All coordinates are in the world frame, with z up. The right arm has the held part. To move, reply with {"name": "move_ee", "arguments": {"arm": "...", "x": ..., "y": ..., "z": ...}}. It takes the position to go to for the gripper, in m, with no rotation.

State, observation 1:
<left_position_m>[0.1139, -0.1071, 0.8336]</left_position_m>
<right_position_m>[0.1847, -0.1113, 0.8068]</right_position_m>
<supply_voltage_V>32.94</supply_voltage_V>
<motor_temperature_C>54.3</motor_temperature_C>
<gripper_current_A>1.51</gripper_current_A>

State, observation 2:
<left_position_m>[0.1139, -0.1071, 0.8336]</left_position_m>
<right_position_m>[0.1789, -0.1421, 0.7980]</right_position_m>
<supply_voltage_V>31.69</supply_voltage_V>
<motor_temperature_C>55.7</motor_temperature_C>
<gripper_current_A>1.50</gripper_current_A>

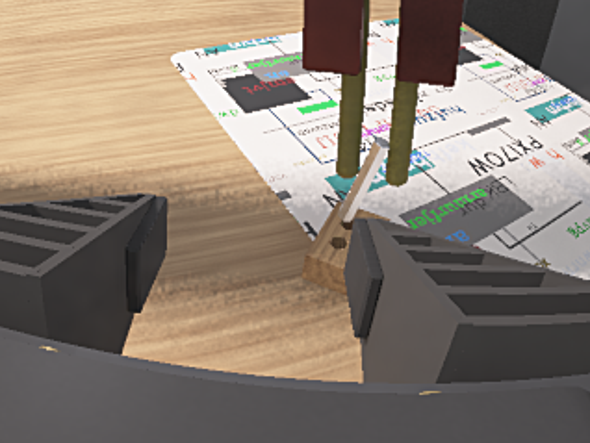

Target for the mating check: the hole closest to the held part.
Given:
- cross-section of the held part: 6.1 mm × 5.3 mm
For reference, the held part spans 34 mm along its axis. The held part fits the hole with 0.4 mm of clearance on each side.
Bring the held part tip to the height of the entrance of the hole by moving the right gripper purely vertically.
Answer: {"name": "move_ee", "arguments": {"arm": "right", "x": 0.1789, "y": -0.1421, "z": 0.7816}}
